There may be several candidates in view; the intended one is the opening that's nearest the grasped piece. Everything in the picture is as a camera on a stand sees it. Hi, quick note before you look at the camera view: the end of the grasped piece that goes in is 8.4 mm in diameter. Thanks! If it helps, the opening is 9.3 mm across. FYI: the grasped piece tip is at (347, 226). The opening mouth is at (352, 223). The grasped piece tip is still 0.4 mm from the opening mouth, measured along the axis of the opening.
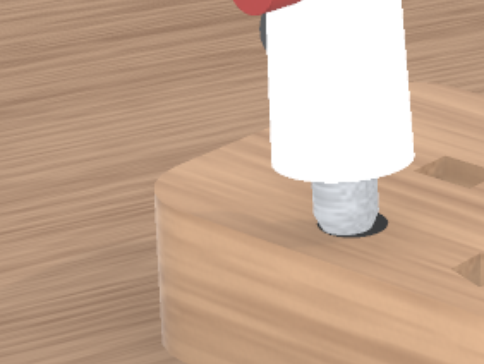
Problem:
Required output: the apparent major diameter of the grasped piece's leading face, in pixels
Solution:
49 px
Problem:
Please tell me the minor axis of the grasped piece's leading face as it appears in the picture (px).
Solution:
17 px
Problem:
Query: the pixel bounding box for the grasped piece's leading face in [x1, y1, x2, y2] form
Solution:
[322, 218, 371, 235]
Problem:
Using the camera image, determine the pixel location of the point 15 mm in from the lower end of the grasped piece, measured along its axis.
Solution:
(340, 115)
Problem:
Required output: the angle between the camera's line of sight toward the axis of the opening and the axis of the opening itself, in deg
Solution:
66°
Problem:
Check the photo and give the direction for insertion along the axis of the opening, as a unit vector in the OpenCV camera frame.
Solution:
[-0.03, 0.92, 0.40]
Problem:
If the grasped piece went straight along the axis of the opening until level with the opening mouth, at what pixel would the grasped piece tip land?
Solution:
(347, 229)
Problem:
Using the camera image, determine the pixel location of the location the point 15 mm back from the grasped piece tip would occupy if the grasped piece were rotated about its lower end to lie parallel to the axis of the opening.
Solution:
(345, 118)
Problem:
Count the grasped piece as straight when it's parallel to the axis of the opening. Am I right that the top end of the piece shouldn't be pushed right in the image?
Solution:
No
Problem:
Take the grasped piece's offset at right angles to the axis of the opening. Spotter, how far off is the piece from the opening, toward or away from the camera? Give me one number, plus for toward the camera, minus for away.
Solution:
+2.0 mm
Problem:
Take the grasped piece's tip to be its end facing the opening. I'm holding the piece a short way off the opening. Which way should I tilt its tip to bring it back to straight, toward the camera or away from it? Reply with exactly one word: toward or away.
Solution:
away
